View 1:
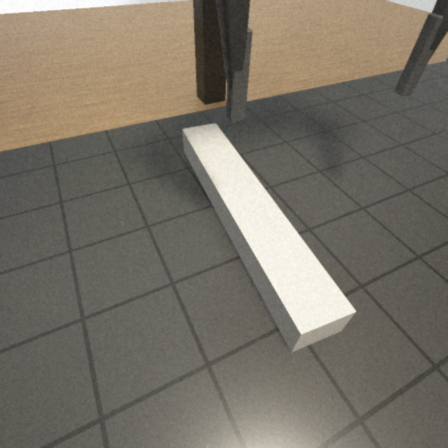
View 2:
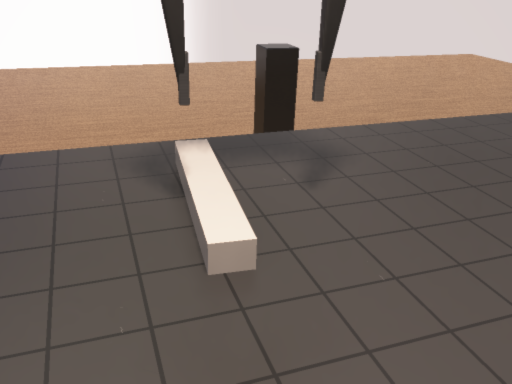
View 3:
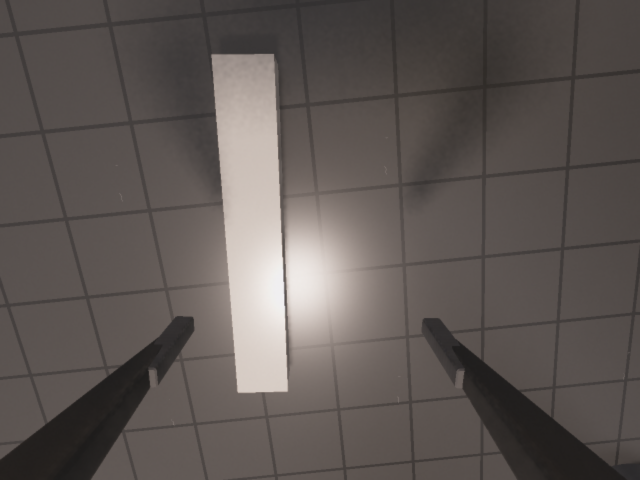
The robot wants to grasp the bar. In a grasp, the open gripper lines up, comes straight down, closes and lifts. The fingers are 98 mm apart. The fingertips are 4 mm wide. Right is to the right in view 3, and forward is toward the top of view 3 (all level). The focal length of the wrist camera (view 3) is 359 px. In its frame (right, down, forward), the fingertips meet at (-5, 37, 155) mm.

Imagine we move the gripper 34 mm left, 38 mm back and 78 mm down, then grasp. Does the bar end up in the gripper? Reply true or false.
true

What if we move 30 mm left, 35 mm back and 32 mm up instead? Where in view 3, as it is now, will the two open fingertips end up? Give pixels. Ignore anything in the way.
(90, 454) and (359, 453)

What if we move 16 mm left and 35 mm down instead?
(184, 293) and (371, 294)

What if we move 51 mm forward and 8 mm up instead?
(176, 207) and (436, 211)

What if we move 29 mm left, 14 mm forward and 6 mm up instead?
(112, 299) and (356, 301)
